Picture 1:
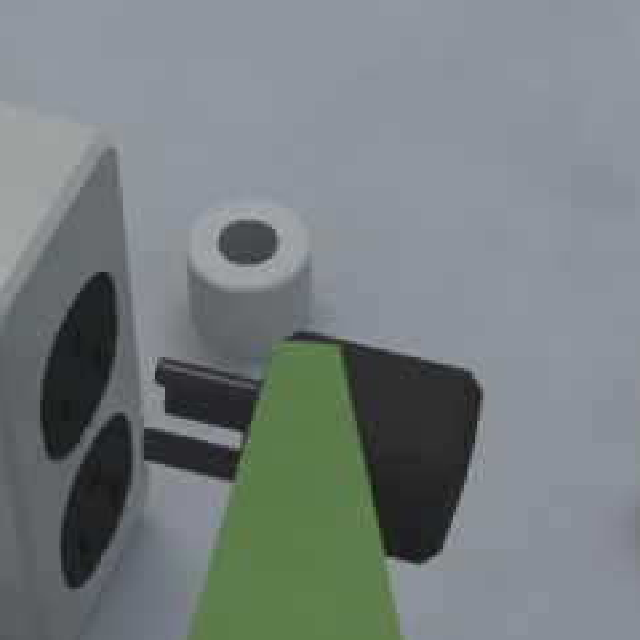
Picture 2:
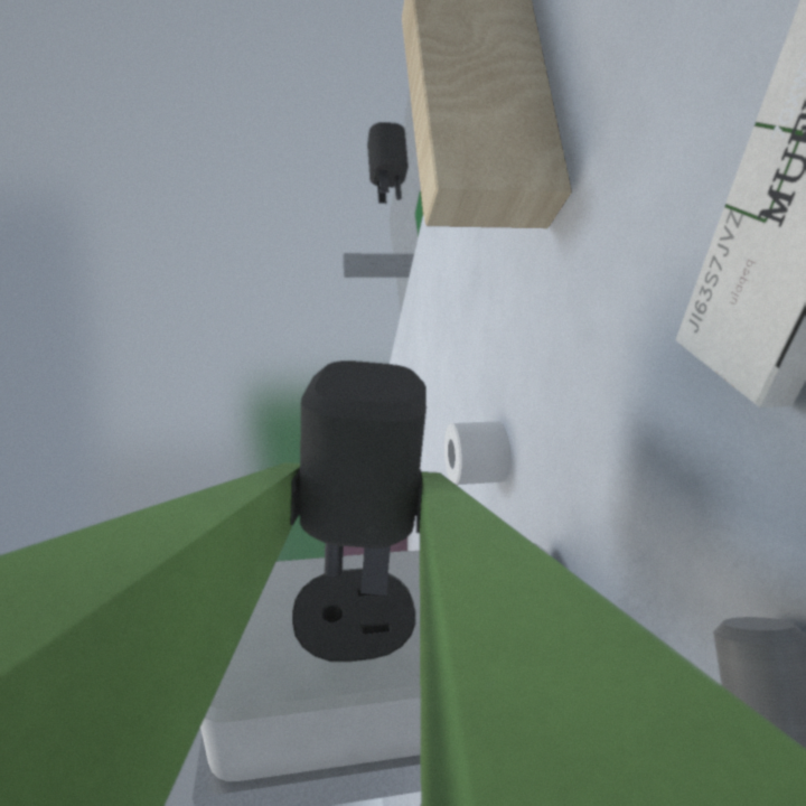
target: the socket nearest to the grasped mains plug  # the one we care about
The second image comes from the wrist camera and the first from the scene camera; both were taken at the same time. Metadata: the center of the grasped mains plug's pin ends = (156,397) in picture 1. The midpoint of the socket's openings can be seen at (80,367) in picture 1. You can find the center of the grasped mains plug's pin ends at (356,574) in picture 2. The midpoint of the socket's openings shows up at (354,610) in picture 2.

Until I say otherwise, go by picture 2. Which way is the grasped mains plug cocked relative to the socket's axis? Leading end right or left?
Left
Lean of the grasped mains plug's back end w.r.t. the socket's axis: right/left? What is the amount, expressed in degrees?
Right, 2.2°
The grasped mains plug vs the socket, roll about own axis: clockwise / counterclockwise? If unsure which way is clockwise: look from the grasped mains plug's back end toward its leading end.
Clockwise
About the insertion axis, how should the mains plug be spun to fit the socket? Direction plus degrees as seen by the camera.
CCW 11.6°
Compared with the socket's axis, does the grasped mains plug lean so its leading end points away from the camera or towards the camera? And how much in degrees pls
Towards, 6.6°
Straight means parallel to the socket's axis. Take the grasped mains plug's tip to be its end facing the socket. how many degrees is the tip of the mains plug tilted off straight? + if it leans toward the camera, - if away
+6.6°
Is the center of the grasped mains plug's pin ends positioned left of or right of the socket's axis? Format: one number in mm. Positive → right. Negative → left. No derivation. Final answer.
0.3
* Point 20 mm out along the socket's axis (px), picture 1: (187,401)
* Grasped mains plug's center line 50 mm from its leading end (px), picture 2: (366,394)
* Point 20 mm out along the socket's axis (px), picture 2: (355,556)
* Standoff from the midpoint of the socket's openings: 14.5 mm
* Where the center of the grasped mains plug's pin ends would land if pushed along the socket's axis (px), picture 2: (355,613)
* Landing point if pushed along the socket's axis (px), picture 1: (78,372)
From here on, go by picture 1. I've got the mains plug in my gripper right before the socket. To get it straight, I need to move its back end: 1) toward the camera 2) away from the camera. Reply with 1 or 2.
1
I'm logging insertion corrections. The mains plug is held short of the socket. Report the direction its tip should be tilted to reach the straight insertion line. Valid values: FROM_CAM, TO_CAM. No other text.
FROM_CAM
